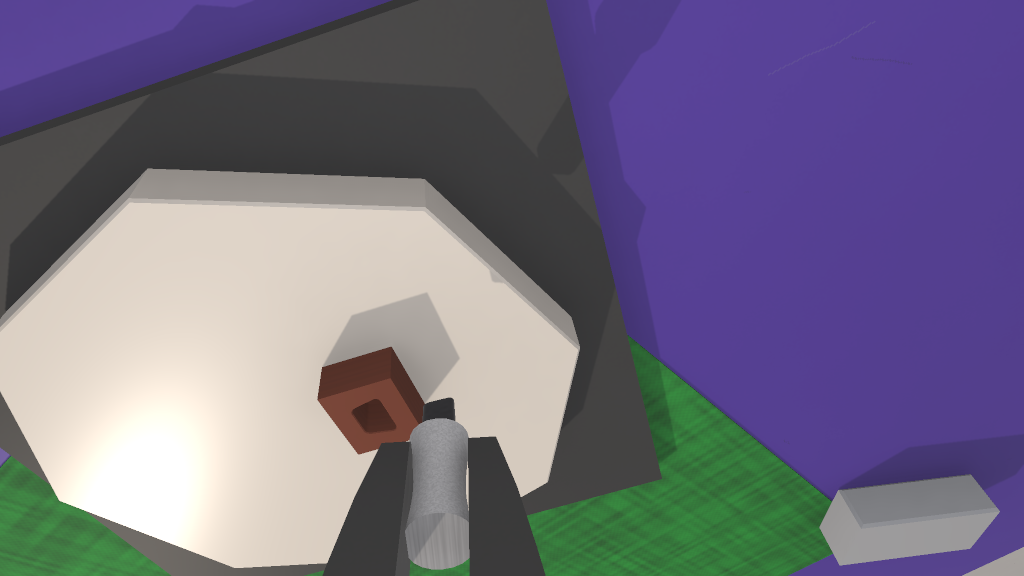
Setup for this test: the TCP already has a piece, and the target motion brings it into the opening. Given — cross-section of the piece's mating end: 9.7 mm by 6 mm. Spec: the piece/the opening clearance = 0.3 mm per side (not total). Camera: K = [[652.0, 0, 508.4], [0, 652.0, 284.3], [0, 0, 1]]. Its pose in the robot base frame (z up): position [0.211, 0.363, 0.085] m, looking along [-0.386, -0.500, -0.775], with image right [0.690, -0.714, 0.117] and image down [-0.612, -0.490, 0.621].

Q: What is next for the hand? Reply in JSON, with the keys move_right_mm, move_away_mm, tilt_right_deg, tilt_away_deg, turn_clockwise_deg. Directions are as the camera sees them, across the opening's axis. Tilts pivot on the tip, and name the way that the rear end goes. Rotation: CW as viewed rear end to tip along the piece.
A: {"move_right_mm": -13.1, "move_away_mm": 7.4, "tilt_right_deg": 2, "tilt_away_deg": 8, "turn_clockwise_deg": -16}
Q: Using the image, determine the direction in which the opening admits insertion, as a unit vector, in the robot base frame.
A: [0.00, 0.00, -1.00]
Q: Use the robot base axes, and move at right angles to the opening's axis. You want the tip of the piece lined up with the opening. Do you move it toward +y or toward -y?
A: +y
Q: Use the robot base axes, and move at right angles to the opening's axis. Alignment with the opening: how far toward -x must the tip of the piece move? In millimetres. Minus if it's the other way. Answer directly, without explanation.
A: 13.9
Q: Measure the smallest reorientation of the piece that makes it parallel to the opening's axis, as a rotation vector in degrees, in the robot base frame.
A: [7, -5, 0]
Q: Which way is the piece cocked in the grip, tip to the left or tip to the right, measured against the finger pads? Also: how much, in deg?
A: Left, 1°
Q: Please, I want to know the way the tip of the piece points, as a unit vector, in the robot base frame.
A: [-0.09, -0.12, -0.99]
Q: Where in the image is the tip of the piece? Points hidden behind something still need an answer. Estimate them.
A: (439, 416)
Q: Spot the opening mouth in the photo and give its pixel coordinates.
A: (373, 418)
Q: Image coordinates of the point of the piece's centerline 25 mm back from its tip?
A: (439, 521)
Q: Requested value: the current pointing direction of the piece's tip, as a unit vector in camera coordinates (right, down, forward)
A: [-0.09, -0.50, 0.86]
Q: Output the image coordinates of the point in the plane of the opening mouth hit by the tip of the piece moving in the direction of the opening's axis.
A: (438, 392)
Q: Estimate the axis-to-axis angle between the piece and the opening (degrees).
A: 8°
